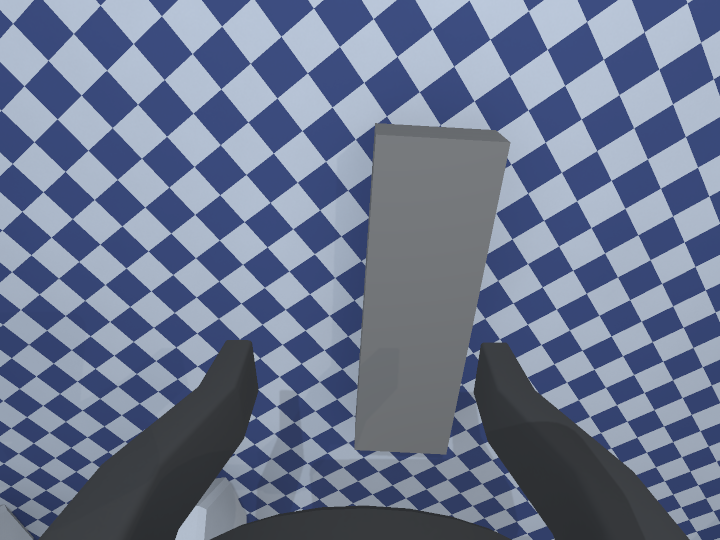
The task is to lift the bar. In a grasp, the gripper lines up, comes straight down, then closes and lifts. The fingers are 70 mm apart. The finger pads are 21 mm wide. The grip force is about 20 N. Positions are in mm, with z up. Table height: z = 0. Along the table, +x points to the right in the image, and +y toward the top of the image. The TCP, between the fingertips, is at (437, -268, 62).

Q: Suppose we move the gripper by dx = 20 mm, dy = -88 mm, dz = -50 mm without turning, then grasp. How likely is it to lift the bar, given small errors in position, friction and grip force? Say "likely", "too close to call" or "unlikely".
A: likely
